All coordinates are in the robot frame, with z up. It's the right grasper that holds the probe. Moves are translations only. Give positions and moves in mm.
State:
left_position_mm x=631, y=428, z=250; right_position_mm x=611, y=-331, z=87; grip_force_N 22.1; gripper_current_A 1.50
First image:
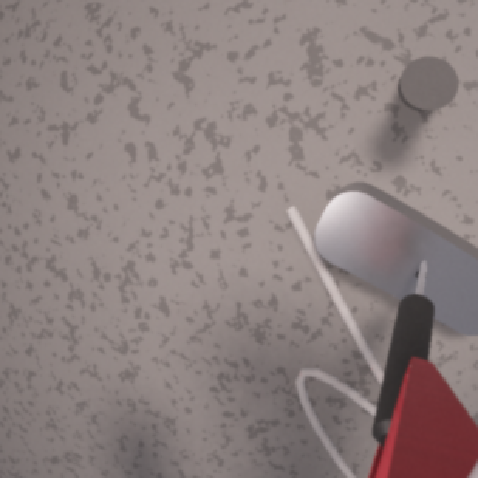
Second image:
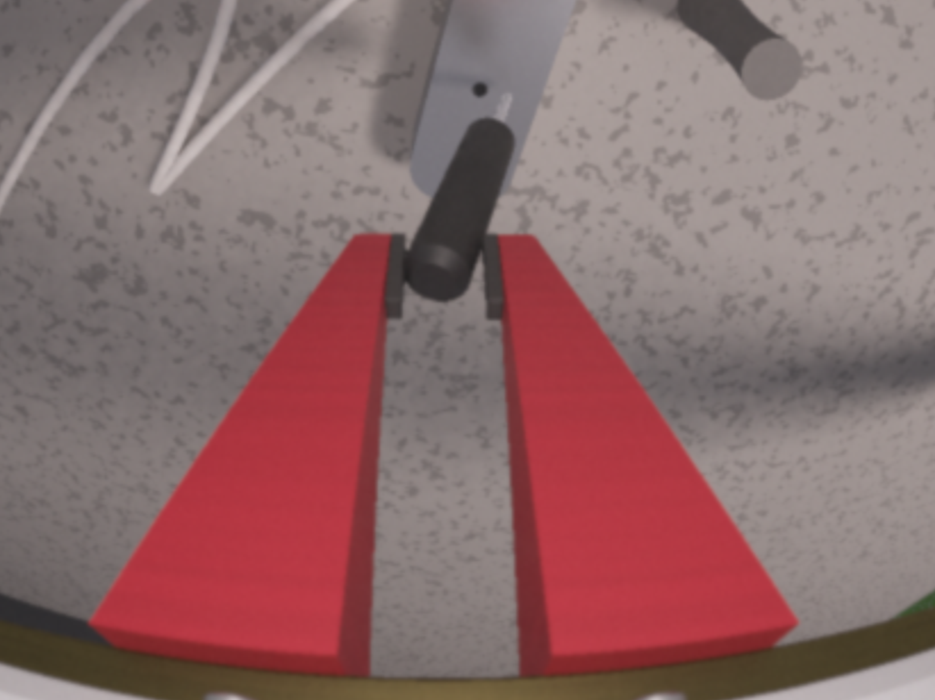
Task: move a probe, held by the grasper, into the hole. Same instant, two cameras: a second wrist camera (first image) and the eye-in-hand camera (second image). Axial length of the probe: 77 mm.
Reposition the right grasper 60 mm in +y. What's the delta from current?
x=0, y=60, z=0
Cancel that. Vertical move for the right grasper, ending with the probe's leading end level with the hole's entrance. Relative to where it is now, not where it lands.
x=0, y=0, z=-4
